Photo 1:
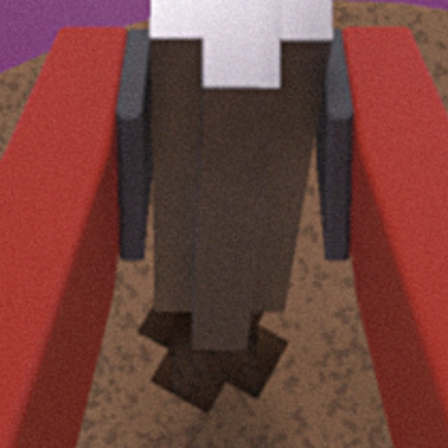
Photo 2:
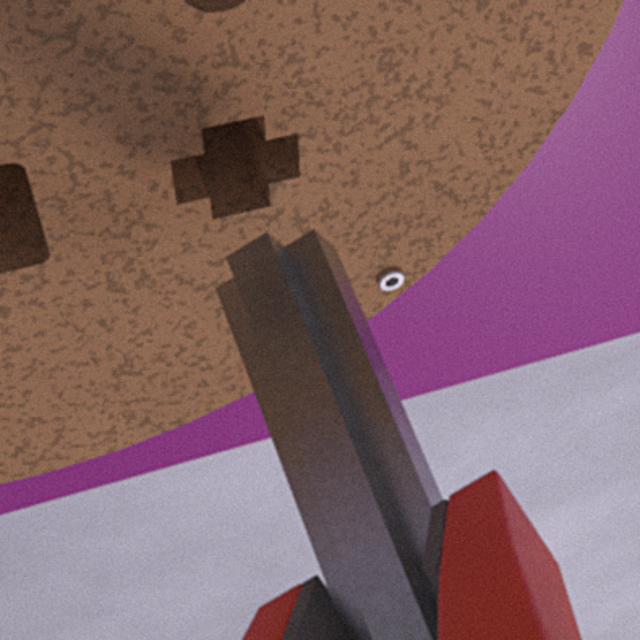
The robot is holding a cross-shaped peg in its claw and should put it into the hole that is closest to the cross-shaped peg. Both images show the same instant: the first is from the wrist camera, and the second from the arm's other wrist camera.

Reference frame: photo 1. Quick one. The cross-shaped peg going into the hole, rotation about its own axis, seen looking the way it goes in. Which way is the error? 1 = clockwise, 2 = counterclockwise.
2
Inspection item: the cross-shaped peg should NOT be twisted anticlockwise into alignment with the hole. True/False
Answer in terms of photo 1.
True
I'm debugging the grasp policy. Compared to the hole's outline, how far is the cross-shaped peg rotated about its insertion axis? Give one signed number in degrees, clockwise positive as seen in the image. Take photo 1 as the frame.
-29°
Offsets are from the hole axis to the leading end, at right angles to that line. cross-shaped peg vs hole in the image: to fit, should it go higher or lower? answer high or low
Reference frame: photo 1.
low
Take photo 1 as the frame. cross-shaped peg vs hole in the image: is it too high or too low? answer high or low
high
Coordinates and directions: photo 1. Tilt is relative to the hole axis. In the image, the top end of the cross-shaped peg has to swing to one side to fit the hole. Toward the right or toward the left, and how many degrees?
Toward the left, 2°
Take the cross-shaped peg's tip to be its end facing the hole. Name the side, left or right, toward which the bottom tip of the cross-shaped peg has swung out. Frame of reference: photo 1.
left
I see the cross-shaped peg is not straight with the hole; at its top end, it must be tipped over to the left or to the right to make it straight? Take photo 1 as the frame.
It must be tipped to the left.
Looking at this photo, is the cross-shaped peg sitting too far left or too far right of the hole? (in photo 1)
It's sitting too far right.
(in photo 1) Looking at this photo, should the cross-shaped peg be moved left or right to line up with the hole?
It should be moved left.
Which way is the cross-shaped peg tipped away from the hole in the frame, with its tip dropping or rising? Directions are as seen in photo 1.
dropping
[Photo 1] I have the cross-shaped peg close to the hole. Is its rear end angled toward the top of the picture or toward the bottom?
Top
